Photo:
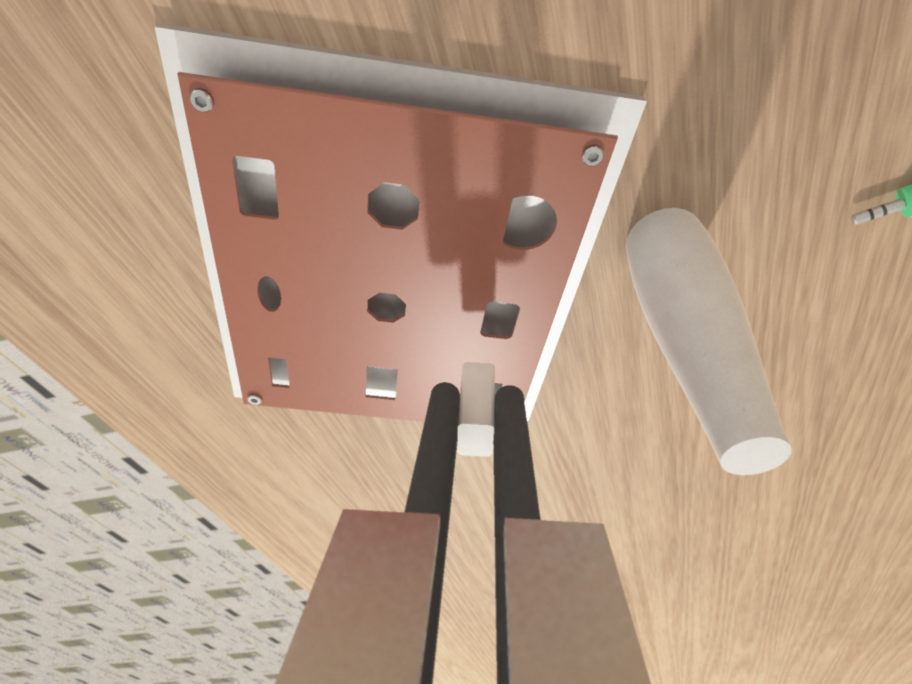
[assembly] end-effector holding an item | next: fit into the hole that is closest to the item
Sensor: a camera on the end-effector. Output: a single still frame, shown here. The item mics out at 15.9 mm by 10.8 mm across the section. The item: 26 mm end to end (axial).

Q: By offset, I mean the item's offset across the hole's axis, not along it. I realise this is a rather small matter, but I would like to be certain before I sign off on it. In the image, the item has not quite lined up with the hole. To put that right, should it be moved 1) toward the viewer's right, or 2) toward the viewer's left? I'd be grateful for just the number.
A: 1
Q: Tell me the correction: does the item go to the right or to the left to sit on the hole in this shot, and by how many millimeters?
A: To the right, 8 millimeters
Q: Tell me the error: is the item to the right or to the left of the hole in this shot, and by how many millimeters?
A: To the left, 8 millimeters
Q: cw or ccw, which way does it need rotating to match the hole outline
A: cw
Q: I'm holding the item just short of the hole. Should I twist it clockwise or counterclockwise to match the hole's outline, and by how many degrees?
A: Clockwise, 8 degrees.
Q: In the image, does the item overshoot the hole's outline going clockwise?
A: No.
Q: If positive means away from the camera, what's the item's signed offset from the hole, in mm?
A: +8 mm
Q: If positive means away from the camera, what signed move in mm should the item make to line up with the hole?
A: -8 mm
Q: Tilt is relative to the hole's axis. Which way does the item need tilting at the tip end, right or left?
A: Left
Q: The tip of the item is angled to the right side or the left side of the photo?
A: It is angled to the right side.
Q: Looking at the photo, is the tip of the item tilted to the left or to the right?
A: To the right.
